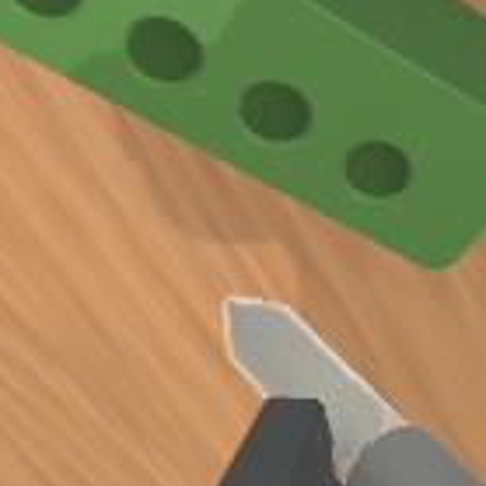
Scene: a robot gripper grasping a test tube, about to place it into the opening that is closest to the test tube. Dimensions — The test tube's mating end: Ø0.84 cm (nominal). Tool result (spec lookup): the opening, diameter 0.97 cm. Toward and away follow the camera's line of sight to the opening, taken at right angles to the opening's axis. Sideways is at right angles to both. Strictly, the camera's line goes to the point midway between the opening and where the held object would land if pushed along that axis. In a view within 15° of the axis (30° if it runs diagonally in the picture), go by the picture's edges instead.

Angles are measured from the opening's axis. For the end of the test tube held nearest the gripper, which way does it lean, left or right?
right
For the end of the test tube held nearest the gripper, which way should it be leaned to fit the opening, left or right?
left
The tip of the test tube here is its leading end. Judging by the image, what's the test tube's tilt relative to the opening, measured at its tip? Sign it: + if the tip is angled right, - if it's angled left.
-31°
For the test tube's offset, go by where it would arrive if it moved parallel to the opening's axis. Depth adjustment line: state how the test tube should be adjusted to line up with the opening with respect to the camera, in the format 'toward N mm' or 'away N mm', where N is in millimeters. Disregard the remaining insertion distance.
away 3 mm
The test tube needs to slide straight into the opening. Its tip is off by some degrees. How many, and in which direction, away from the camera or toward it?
17 degrees, away from the camera.
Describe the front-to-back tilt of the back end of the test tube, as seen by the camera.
Leaning toward the camera
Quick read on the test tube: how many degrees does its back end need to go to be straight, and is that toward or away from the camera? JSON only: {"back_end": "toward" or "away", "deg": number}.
{"back_end": "away", "deg": 17}
